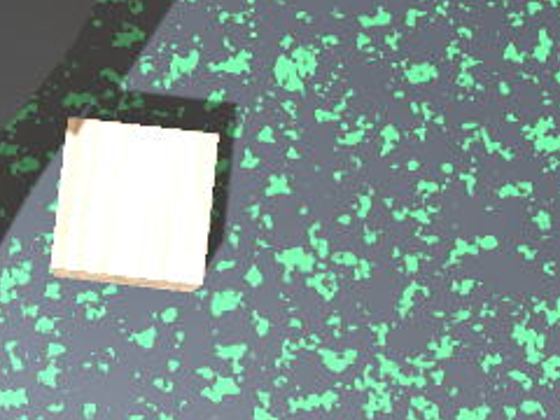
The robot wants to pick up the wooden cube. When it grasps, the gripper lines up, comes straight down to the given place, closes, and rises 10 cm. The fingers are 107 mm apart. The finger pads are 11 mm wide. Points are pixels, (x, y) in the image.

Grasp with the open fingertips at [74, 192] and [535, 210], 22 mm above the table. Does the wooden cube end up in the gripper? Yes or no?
No
